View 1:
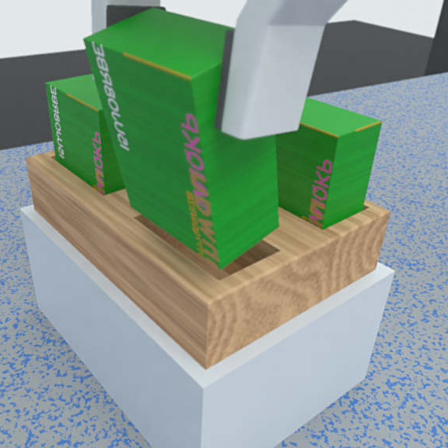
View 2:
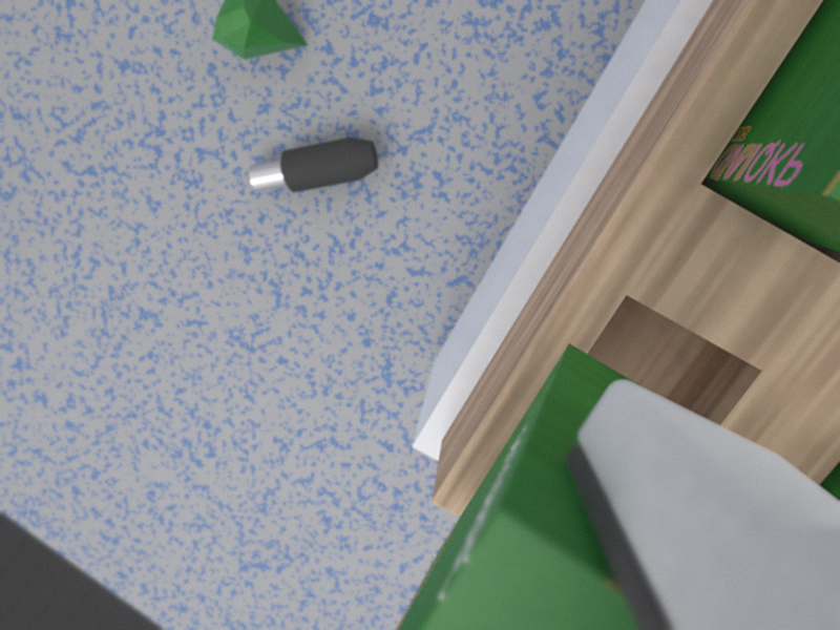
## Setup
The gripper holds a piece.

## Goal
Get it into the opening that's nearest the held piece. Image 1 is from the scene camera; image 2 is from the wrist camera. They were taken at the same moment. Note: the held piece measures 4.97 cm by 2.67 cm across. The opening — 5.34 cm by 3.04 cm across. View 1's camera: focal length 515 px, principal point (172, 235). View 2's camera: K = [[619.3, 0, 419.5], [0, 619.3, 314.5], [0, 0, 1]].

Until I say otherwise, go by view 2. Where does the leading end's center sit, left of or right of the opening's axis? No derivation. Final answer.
Left

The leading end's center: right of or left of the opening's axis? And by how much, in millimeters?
12.8 mm left

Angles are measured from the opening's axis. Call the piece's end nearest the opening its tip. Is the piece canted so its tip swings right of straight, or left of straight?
Right

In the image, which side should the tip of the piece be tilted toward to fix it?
Left

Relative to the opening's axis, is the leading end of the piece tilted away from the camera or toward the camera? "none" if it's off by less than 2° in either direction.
Away

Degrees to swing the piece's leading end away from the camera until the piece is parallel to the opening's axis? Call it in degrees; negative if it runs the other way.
-9

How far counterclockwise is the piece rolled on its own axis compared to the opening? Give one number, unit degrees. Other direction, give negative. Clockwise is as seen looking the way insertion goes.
1
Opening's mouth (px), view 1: (203, 233)
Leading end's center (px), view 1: (200, 216)
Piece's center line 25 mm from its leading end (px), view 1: (190, 157)
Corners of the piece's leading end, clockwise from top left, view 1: (130, 207), (184, 174), (279, 227), (220, 270)
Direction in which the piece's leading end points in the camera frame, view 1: [0.17, 0.74, 0.65]
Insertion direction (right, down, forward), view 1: [0.00, 0.84, 0.53]
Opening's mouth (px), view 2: (617, 440)
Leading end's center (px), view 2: (563, 491)
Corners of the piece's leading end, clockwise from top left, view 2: (569, 342), (708, 425), (557, 627), (441, 546)
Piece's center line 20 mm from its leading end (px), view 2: (550, 546)
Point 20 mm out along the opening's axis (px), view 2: (639, 493)
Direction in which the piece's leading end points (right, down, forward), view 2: [0.31, -0.17, 0.93]
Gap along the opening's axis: 14.8 mm
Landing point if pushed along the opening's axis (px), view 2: (554, 453)
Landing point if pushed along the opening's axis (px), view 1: (199, 251)
